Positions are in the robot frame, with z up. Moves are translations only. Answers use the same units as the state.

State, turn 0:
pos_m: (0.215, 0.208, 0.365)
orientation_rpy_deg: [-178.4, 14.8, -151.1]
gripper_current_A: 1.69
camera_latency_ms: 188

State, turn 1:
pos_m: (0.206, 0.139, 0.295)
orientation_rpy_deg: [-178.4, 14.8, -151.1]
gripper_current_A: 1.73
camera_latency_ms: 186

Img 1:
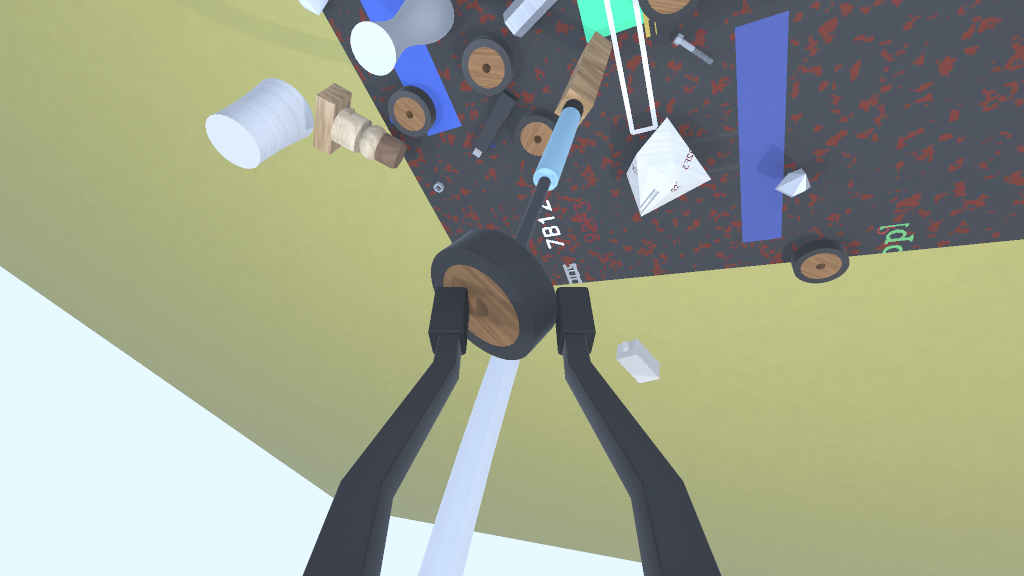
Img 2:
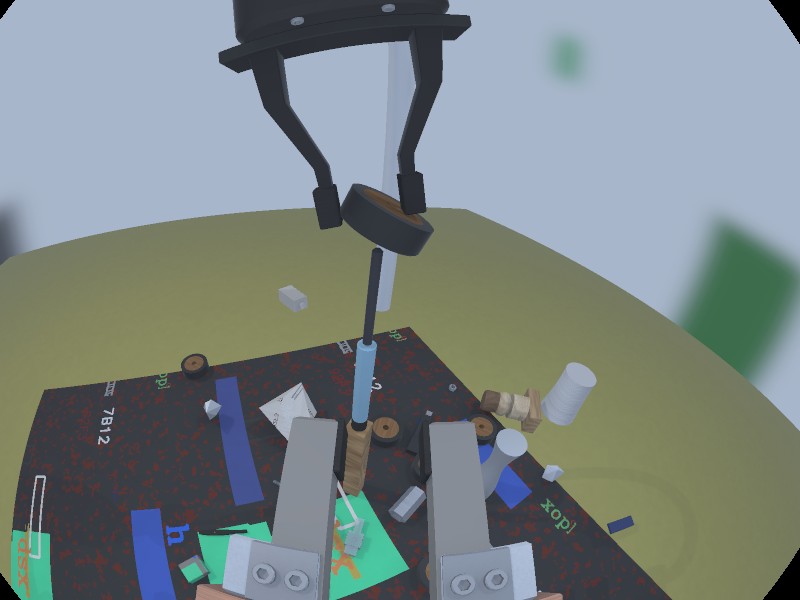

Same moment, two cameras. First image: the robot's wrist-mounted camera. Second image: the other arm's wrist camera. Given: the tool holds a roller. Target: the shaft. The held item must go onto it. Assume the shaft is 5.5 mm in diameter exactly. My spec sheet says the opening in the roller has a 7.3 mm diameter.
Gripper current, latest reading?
1.73 A
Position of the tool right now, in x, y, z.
(0.206, 0.139, 0.295)
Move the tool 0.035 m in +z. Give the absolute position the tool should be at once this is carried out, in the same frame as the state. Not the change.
(0.206, 0.139, 0.330)
